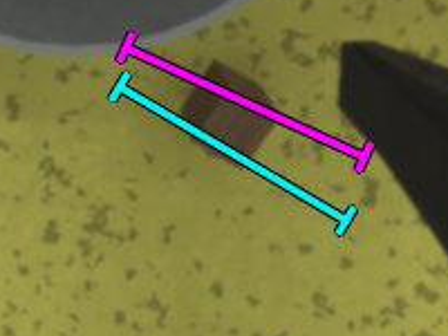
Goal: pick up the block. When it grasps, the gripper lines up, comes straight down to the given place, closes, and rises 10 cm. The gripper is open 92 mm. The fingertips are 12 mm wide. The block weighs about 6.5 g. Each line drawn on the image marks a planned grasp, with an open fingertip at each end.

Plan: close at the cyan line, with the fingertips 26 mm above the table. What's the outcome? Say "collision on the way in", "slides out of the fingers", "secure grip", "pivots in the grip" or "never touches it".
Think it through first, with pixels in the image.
Open fingertips: (119, 86) and (346, 220)
Way in: clear.
Between the pads: nothing. They close 5 mm short of it.
Answer: never touches it
